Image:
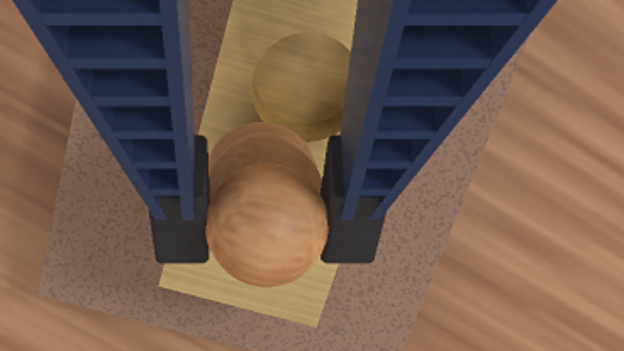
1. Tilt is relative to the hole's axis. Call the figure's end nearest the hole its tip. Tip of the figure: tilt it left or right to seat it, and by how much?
Right by 3°

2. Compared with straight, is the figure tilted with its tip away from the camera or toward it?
It's tilted with its tip away from the camera.

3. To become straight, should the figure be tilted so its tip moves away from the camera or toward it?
It should be tilted so its tip moves toward the camera.

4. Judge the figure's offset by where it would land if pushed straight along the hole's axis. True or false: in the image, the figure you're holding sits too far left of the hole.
True

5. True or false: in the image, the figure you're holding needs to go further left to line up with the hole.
False

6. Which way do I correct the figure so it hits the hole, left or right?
right

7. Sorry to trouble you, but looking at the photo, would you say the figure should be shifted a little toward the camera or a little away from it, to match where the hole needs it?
toward

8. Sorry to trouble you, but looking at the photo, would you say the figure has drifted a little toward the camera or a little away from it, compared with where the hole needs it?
away
